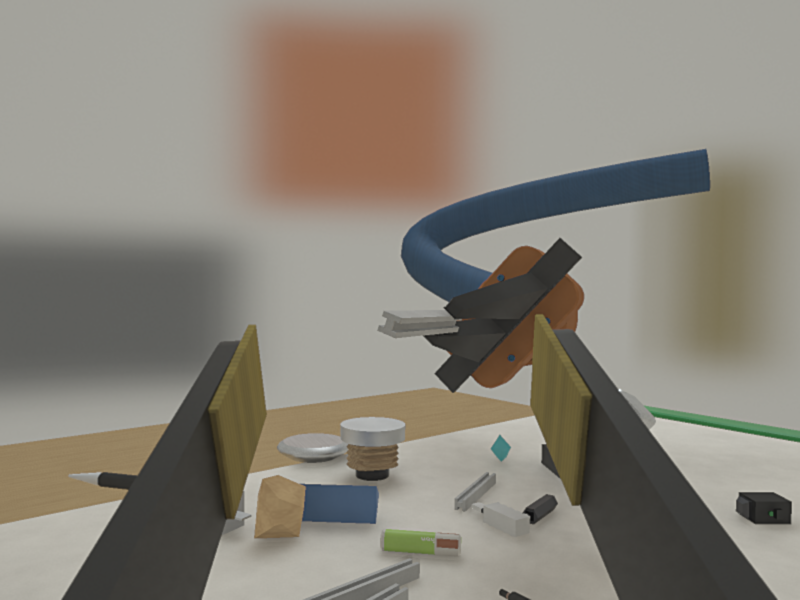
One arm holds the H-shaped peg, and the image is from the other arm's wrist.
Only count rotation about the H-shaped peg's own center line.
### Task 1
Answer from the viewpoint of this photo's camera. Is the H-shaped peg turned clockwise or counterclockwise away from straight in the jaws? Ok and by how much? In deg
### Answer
Counterclockwise, 24°

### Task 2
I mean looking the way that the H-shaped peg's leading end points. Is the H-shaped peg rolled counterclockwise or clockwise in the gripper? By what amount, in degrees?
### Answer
Clockwise, 24°
